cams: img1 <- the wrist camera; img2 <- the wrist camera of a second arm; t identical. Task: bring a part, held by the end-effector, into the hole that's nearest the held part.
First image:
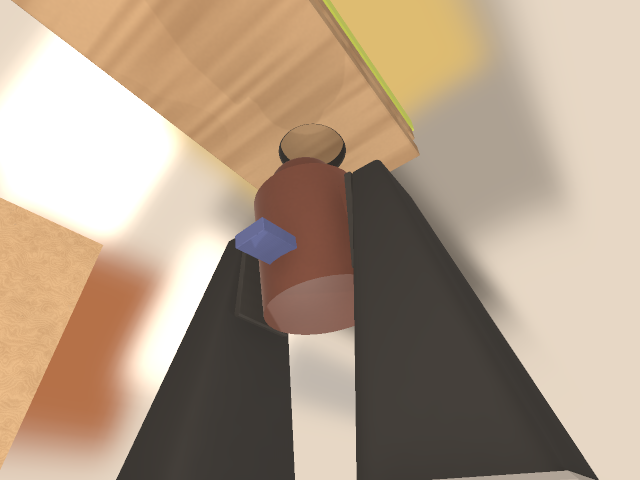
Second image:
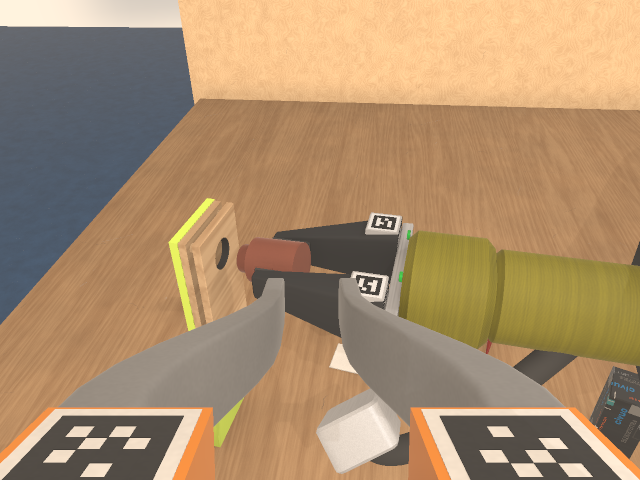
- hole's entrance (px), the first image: [312, 152]
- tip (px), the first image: [302, 180]
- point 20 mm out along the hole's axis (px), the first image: [314, 208]
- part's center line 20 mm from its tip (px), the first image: [316, 246]
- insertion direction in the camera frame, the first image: [-0.04, -0.79, 0.61]
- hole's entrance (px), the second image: [222, 253]
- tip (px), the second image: [243, 258]
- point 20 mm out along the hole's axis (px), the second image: [257, 259]
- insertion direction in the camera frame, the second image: [-0.96, -0.14, 0.24]
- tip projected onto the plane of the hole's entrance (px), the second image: [224, 255]
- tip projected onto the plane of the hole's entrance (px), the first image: [302, 150]
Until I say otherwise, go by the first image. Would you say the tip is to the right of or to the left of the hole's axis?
left
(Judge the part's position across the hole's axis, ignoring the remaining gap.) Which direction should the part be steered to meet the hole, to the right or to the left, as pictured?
It should be steered to the right.
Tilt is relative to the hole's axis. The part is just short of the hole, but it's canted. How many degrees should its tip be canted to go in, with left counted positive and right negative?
-7.6°
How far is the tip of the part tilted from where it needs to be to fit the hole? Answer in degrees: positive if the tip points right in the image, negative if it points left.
-7.6°
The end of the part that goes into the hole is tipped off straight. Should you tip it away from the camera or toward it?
away
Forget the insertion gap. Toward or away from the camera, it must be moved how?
Away from the camera
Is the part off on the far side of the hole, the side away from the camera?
No
